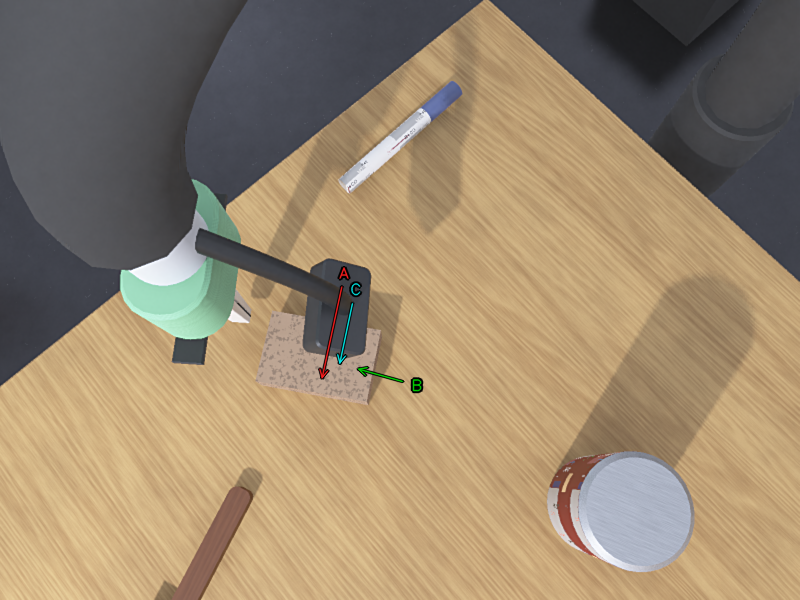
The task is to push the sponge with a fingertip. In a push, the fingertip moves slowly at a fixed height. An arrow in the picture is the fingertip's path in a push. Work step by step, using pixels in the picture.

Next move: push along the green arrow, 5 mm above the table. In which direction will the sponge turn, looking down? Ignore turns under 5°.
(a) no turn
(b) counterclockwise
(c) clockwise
Center of mass: (320, 358)
Path: (402, 381) to (358, 369)
Looking along the push, its line passes 1 mm right of the center of mass.
That leaves almost no lever to turn it.
Answer: a
